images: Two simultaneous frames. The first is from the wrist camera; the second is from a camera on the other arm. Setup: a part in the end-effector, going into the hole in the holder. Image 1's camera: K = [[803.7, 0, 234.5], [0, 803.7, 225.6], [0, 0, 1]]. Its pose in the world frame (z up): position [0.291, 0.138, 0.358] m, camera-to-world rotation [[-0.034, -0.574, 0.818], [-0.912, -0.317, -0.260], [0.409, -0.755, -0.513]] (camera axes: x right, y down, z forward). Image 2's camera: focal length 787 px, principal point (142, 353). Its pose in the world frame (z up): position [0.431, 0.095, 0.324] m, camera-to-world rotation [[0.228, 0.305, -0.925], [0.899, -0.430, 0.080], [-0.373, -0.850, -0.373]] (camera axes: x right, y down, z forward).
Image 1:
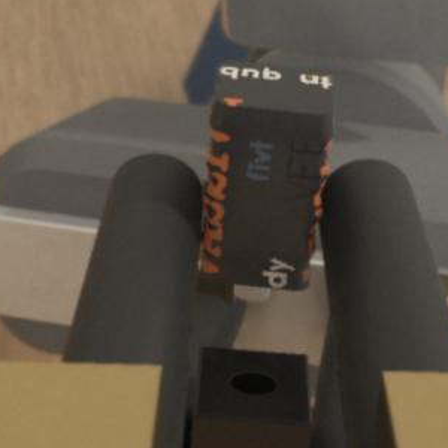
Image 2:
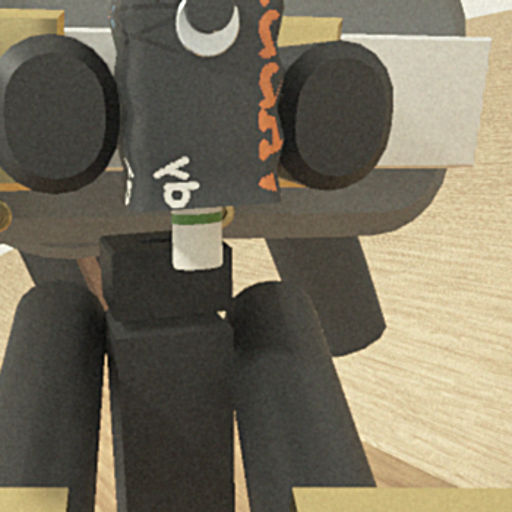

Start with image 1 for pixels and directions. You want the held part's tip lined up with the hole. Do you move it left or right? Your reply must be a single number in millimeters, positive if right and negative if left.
1.5

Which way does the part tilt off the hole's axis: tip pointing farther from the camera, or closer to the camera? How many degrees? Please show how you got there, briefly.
Tip at (251, 294)
20 mm back along its center line: (268, 151)
If it were straight, that would be at (268, 151)
The difference has a component of 0.4 px farther from the camera
At about 4.57 px/mm, that's 0.4 / 4.57 = 0.1 mm
Its tail end leans asin(0.1 / 20) = 0° that way
Final answer: 0°

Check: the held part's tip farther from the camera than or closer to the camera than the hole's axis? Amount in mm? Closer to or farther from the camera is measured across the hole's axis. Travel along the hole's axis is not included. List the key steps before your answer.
Image 1: tip at (251, 294), hole at (253, 382)
Image 2: tip at (198, 266), hole at (162, 239)
Let g be the gap along the axis, d the offset away from image 1's camera, and s the offset to the right in image 1
s ≈ -1.5 mm
In image 1 it looks 10.3 mm out along the axis: 0.7 g + 0.71 d + 0.01 s = 10.3
In image 2 it looks -2.5 mm out along the axis: 0.98 g - 0.19 d - 0.02 s = -2.5
Solving: g = 0.2 mm, d = 14.3 mm
Final answer: farther, 14.3 mm
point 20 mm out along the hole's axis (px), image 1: (273, 229)
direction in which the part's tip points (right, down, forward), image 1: [-0.08, 0.82, 0.57]
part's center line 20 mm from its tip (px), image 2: (192, 20)
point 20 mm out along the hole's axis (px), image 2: (154, 34)
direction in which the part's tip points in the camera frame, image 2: [0.05, 0.94, 0.33]
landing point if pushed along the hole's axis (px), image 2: (198, 267)
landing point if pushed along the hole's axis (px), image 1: (251, 295)

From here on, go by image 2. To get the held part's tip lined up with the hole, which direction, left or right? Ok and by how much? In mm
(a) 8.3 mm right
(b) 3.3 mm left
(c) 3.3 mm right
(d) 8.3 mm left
b

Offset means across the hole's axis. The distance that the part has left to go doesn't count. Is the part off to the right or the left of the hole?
It's off to the right.
